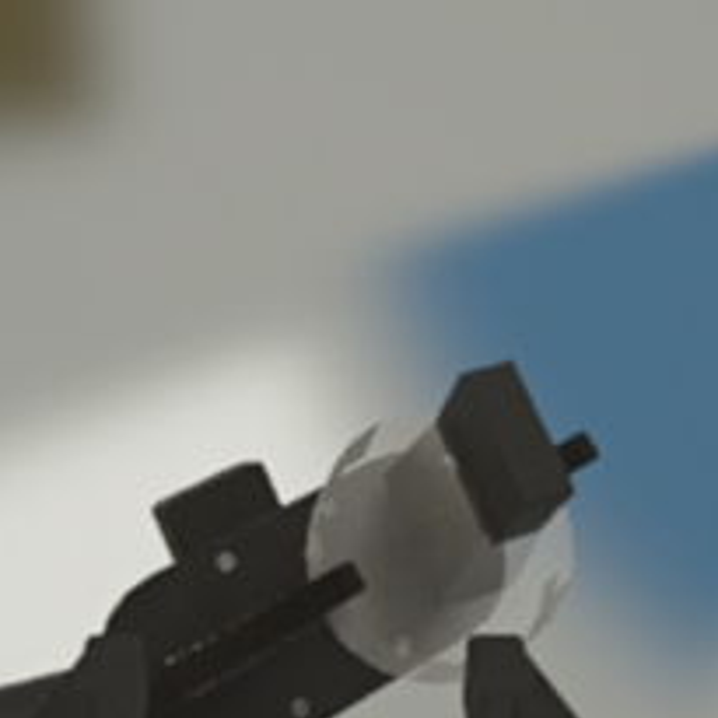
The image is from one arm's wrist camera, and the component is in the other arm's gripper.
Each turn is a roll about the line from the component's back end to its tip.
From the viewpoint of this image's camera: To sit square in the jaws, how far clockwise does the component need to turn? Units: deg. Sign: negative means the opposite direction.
-11.1
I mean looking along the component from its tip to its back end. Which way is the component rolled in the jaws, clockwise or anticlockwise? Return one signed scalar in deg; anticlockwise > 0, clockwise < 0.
-11.1
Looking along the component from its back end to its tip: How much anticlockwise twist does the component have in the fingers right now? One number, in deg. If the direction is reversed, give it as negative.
11.1
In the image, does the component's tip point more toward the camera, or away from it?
Toward
